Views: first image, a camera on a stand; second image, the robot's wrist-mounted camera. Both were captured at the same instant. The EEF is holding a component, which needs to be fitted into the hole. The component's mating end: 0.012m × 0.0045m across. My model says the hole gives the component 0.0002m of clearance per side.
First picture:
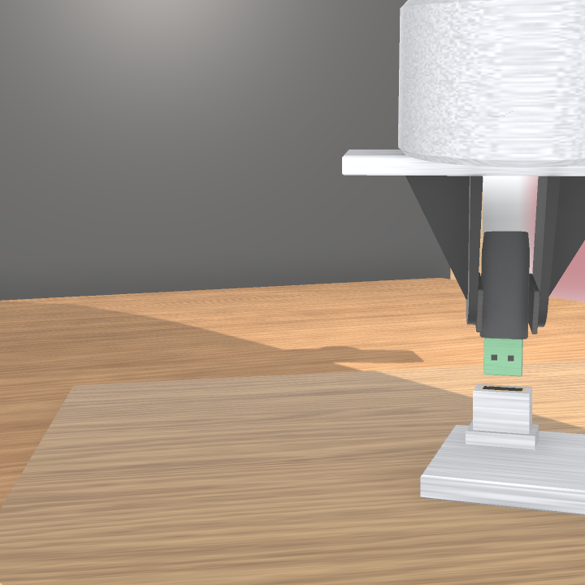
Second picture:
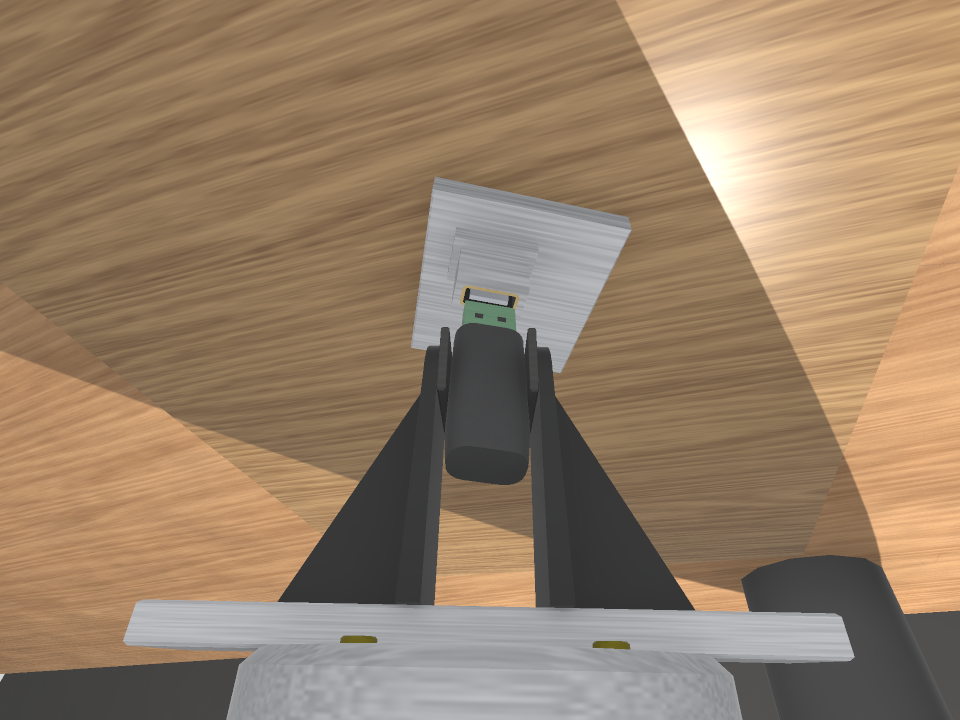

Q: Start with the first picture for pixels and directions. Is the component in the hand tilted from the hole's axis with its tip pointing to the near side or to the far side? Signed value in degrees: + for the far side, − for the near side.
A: -9

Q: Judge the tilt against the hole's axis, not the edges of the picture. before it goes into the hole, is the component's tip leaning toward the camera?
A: yes

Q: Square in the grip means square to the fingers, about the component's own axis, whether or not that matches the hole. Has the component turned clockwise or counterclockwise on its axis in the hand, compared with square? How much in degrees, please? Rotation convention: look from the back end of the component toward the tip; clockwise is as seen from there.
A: Clockwise, 11°
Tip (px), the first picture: [502, 375]
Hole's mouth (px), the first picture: [502, 388]
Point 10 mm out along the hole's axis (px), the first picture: [502, 358]
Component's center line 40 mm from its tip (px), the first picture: [505, 252]
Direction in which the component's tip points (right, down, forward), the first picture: [-0.03, 1.00, -0.04]
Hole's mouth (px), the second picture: [489, 299]
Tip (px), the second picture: [488, 311]
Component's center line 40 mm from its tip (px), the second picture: [487, 437]
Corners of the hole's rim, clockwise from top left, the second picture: [466, 287], [516, 296], [511, 311], [462, 302]
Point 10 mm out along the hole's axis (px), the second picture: [487, 328]
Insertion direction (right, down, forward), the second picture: [0.05, -0.74, 0.67]
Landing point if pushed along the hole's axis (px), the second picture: [489, 299]
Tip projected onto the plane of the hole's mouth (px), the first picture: [502, 388]
